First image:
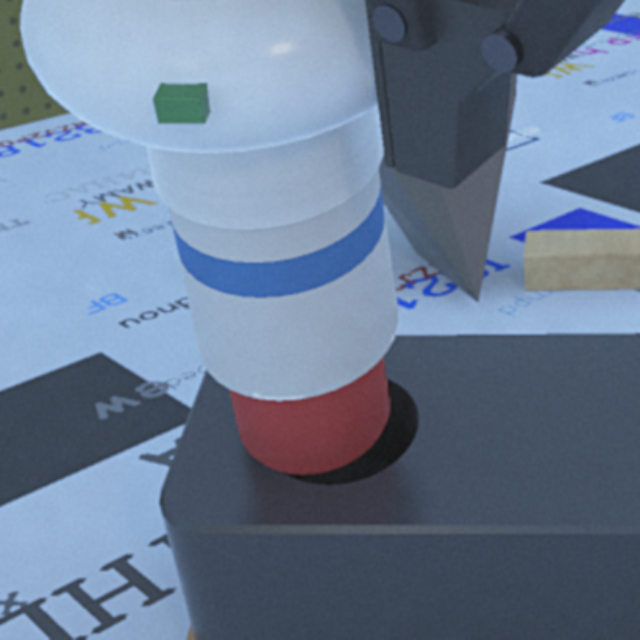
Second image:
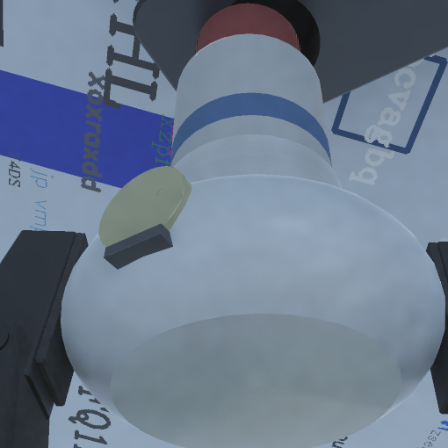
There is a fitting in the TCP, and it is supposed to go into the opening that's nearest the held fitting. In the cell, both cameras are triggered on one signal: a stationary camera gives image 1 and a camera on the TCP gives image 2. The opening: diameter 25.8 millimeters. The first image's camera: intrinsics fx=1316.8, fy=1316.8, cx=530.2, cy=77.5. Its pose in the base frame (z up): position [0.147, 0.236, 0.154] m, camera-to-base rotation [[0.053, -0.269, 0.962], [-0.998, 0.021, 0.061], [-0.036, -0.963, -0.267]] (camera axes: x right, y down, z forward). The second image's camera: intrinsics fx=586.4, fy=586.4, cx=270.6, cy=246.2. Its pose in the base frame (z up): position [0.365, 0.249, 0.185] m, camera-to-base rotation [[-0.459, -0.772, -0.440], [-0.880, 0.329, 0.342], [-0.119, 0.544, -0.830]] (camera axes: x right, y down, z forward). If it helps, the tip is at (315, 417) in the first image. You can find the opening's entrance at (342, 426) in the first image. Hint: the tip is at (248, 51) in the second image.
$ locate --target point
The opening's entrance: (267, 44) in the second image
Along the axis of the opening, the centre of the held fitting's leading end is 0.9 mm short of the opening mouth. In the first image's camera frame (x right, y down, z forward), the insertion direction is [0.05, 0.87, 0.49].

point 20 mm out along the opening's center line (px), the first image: (327, 333)
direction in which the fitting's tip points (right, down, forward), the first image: [0.03, 0.84, 0.55]
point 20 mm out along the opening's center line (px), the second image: (266, 88)
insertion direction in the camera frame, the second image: [0.00, -0.72, 0.70]
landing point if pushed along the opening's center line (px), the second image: (248, 49)
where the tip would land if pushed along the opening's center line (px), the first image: (315, 421)
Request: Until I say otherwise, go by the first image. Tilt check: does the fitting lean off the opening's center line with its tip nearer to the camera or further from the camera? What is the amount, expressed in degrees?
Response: further, 4°
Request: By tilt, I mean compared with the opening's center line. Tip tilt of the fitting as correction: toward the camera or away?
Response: As correction, the tip should be tilted 4° toward the camera.
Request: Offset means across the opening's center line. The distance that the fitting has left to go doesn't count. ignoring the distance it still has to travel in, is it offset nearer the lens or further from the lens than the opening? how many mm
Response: further from the lens, 2.4 mm
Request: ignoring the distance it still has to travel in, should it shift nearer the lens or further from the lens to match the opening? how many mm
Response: nearer the lens, 2.4 mm
